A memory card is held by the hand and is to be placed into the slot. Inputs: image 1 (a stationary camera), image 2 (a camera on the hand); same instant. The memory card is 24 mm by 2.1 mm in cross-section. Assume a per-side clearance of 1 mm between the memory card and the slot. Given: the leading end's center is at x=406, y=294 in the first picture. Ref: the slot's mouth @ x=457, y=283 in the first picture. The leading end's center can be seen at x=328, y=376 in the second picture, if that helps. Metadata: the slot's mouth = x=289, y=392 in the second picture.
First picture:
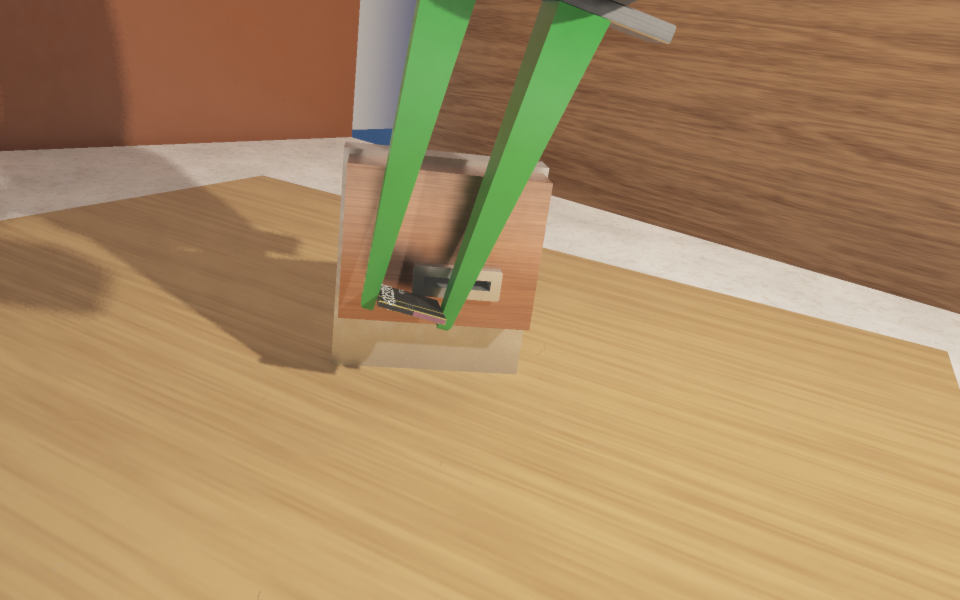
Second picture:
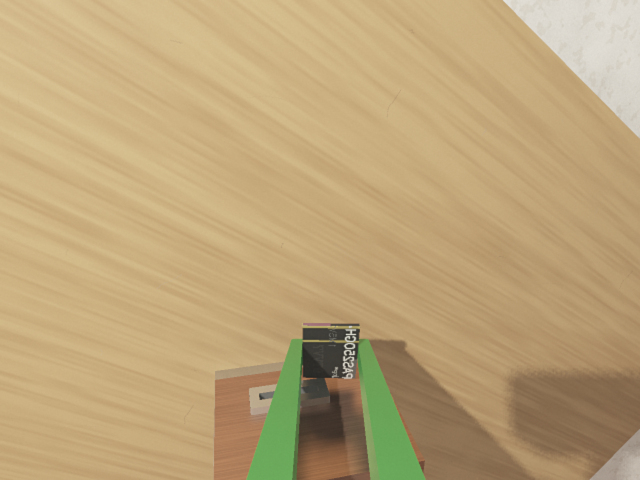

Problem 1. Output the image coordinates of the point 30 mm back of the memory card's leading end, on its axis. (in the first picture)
x=411, y=311
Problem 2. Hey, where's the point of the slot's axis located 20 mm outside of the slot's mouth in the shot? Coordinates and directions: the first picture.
x=462, y=303
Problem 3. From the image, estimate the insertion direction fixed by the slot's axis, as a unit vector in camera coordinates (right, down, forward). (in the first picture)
[-0.12, -0.36, 0.92]
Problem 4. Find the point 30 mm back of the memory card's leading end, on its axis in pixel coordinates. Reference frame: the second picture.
x=331, y=328
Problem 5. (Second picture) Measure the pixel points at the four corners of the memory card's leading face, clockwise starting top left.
x=302, y=374, x=354, y=375, x=355, y=378, x=302, y=378
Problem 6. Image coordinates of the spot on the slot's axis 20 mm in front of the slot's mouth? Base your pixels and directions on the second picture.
x=287, y=354
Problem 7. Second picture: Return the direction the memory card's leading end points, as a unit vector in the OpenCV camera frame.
[-0.02, 0.85, 0.53]
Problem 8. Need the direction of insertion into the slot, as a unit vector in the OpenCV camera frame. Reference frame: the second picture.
[0.00, 0.92, 0.39]
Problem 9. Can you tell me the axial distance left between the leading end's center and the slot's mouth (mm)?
0.5 mm
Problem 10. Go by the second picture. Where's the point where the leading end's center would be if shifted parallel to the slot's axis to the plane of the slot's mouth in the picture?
x=328, y=377
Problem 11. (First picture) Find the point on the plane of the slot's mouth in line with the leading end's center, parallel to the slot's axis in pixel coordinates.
x=406, y=293
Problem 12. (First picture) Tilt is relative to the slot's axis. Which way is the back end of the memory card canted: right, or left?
It's canted right.
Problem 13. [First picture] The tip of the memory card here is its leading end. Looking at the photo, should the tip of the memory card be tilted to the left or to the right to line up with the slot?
To the right.
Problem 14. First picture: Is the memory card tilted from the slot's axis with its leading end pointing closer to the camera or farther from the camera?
Farther
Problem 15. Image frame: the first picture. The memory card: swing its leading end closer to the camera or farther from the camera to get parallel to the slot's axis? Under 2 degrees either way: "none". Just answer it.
Closer
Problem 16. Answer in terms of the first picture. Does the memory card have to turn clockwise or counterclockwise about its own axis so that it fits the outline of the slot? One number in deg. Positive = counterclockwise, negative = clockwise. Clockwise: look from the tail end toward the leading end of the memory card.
12.2
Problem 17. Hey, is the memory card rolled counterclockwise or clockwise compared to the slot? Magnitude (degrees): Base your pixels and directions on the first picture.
Clockwise, 12.2 degrees
